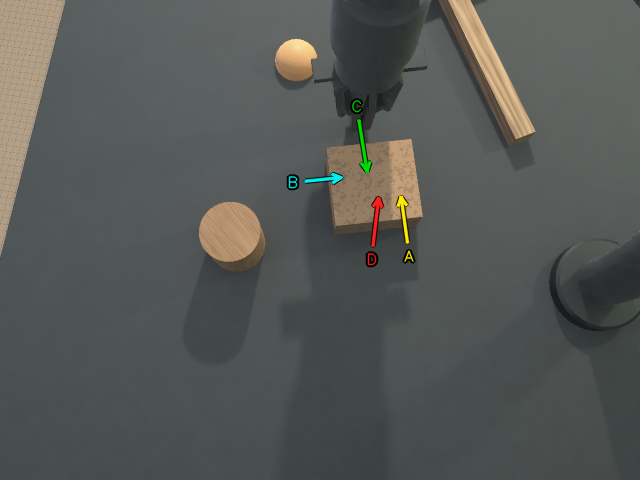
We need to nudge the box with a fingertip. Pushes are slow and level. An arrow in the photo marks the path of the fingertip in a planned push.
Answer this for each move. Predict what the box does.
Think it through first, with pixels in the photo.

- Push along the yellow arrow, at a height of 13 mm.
Center of mass: [372, 187]
Path: [407, 242] to [401, 197]
Looking along the push, its line passes 28 mm right of the center of mass.
Pushing on the right turns it counterclockwise.
Answer: It slides, and turns counterclockwise by about 20° (seen from above).
